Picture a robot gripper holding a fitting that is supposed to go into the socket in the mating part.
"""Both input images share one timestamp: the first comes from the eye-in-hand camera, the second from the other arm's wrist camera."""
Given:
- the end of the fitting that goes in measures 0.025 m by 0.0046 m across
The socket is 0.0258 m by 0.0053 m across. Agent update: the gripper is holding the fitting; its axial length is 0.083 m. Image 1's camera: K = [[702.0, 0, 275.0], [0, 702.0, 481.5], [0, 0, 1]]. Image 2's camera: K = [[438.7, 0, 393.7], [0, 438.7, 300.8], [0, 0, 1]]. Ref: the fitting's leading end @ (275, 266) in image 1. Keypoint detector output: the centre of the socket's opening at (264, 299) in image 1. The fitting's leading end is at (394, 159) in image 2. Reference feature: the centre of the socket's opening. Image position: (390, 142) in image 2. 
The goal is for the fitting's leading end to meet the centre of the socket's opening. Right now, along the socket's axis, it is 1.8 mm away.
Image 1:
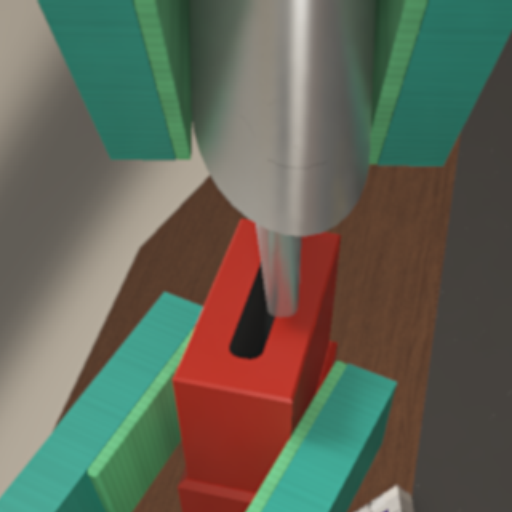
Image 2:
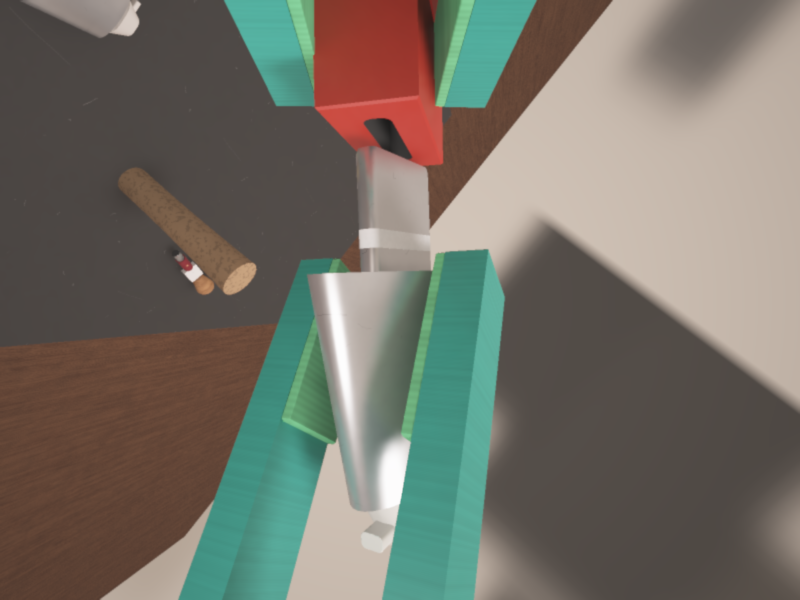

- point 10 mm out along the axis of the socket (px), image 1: (264, 246)
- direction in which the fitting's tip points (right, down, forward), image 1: [-0.01, 0.58, 0.81]
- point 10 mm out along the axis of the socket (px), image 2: (391, 191)
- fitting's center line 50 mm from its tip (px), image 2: (403, 386)
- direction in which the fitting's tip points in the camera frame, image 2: [-0.04, -1.00, -0.05]
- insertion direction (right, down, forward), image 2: [-0.02, -1.00, -0.02]
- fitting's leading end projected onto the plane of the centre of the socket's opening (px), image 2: (394, 151)
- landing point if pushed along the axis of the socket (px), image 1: (275, 275)
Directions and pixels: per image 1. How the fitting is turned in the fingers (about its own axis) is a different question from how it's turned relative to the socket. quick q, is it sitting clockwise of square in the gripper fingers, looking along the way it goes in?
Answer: no
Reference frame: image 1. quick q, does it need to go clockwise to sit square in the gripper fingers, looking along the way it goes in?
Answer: yes
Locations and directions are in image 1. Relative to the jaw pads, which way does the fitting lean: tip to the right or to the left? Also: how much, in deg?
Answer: 0 degrees
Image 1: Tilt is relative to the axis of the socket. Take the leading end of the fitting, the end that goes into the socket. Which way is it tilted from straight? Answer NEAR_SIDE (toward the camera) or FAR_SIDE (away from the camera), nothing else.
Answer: NEAR_SIDE
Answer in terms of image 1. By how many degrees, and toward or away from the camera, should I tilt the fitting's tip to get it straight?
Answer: 2 degrees, away from the camera.
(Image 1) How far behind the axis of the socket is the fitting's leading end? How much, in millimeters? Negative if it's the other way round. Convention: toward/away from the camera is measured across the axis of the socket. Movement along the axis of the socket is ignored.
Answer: 5.7
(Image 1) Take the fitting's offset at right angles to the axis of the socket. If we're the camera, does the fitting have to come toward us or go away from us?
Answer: toward us
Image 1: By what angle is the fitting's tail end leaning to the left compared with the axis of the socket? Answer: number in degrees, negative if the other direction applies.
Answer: 0
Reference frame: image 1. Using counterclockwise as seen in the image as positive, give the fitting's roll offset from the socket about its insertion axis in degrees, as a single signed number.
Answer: 19
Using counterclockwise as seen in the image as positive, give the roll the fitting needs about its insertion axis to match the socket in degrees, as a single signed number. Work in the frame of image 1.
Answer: -19
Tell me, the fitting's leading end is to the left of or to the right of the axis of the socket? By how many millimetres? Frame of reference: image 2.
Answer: right, 0.8 mm
